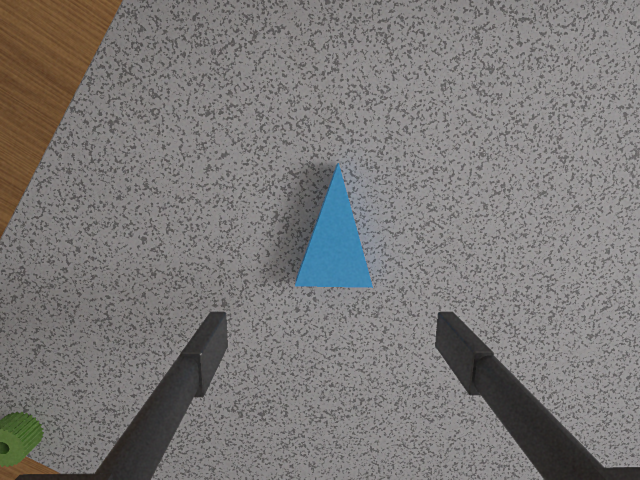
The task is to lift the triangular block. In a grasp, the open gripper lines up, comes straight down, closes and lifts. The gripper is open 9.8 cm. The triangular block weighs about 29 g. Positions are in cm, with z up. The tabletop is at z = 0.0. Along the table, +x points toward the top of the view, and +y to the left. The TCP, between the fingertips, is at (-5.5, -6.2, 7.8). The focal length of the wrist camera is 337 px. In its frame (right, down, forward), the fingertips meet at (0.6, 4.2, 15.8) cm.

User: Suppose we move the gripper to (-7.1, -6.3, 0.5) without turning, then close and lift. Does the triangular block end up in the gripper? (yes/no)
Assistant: no

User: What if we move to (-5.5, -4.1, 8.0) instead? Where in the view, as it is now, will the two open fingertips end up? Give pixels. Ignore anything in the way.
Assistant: (180, 331) and (392, 331)

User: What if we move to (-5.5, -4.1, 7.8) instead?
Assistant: (181, 330) and (391, 329)

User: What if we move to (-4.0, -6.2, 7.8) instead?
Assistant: (225, 299) and (438, 299)

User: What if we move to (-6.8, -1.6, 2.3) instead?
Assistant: (176, 308) and (332, 308)

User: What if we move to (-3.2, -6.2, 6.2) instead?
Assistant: (232, 271) and (428, 271)

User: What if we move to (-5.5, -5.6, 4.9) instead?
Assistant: (229, 305) and (406, 305)

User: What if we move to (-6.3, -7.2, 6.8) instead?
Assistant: (253, 333) and (447, 333)
